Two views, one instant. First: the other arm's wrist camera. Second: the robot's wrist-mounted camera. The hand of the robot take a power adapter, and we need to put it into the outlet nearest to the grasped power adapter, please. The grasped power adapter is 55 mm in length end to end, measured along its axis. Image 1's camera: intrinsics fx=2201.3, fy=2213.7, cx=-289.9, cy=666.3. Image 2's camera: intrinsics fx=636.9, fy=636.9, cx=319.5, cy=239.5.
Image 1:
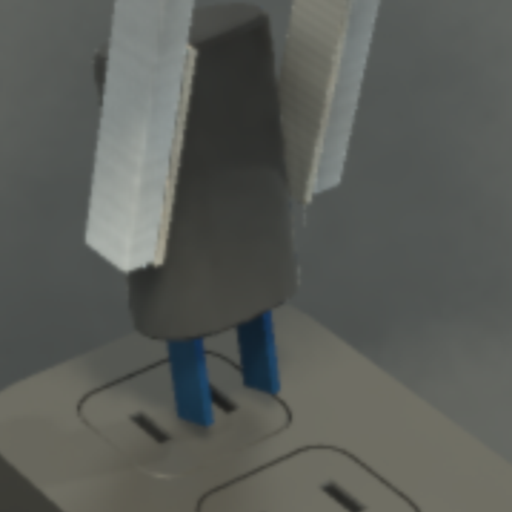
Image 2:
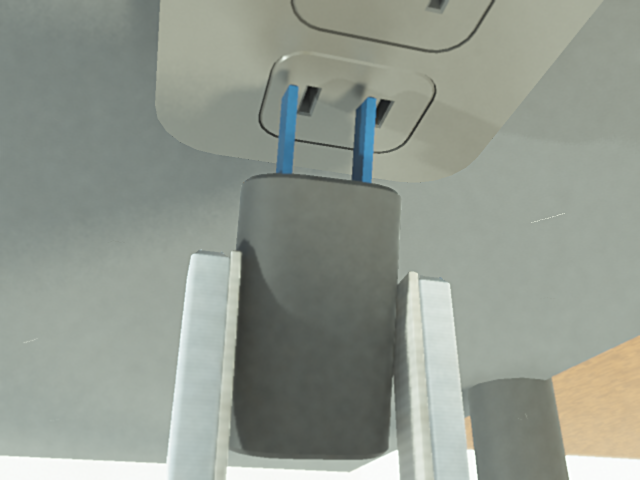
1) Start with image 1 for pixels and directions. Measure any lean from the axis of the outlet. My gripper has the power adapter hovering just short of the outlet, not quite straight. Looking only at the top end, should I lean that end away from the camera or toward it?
Toward the camera.
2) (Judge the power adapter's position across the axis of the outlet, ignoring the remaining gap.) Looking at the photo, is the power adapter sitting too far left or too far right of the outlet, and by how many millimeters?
Too far right, 6.3 mm
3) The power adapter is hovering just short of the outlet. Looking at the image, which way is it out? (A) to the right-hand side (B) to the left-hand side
A
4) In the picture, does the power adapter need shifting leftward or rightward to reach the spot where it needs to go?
It needs shifting leftward.
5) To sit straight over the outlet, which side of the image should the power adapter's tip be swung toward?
Left
